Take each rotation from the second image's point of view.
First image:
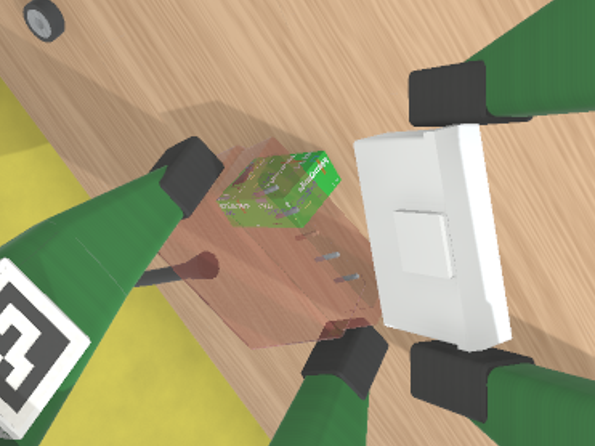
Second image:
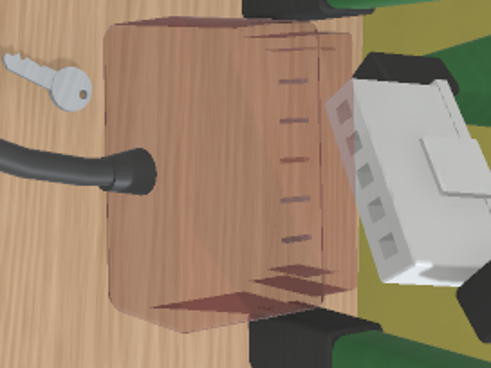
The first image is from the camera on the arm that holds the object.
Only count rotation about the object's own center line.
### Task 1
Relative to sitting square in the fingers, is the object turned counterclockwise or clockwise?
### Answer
Clockwise
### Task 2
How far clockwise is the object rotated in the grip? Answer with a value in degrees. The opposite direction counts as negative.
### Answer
11
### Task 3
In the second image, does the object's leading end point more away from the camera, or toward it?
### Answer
Toward
